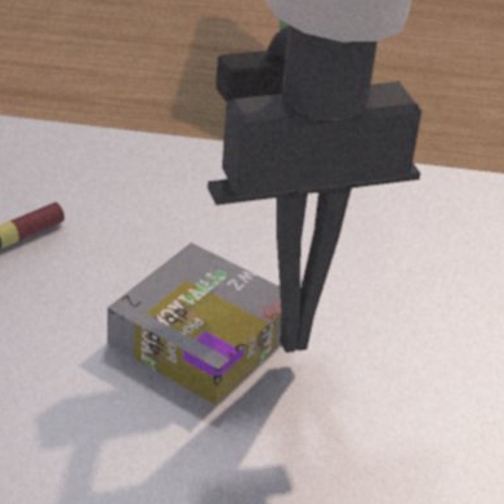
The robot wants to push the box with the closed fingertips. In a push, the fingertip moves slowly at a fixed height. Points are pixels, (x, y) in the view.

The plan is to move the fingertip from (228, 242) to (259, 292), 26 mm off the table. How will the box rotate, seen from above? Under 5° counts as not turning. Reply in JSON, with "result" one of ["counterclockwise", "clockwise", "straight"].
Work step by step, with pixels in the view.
In the view, it goes mostly down.
The center of mass is at (202, 319). Projected to the push's height, it's at (203, 307).
The push's line passes right of the center of mass.
Pushing down, right of the center of mass, turns it clockwise.
Answer: {"result": "clockwise"}
